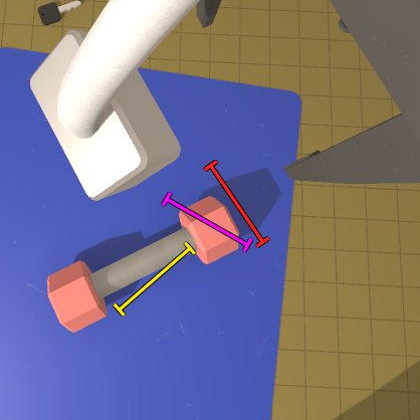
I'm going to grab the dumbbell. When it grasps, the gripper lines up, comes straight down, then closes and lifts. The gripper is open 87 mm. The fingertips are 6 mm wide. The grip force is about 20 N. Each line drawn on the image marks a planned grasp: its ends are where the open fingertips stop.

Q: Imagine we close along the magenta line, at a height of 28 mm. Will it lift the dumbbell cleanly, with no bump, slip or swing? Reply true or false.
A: false
